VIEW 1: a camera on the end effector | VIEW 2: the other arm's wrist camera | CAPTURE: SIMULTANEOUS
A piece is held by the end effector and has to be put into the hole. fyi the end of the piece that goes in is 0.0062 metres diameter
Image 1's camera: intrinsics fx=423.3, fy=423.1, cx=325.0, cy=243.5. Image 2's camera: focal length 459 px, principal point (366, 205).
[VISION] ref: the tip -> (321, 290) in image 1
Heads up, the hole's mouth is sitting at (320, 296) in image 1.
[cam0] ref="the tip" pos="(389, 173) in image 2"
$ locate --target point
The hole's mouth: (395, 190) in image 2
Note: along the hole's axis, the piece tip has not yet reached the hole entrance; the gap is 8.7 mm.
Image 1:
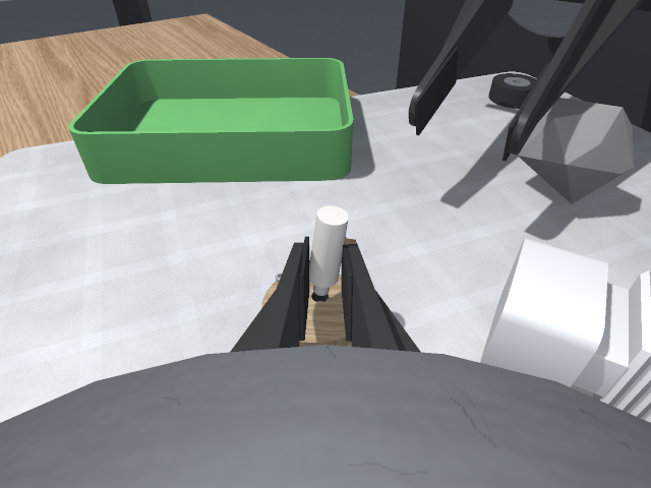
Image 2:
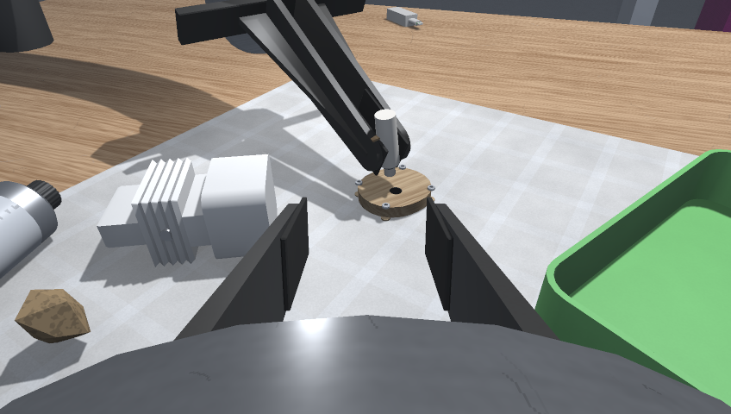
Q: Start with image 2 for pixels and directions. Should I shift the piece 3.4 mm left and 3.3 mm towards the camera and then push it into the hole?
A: No. That move goes the wrong way. Tilt the piece's tail end 5° right and 4° away from the camera, pivoting on its tip. Shift the piece 3.4 mm right and 3.3 mm towards the camera. Then slide it straight in.
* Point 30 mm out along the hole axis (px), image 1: (319, 239)
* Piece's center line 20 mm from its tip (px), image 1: (327, 251)
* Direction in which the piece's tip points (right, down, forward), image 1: [-0.11, 0.75, 0.65]
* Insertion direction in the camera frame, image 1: [0.00, 0.75, 0.66]
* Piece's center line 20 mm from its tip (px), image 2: (387, 142)
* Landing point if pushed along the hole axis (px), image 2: (389, 187)
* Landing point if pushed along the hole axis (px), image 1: (321, 305)
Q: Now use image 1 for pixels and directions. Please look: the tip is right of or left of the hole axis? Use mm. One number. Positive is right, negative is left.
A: 0.4
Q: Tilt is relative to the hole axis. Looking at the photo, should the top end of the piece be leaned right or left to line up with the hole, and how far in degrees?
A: Left, 7°
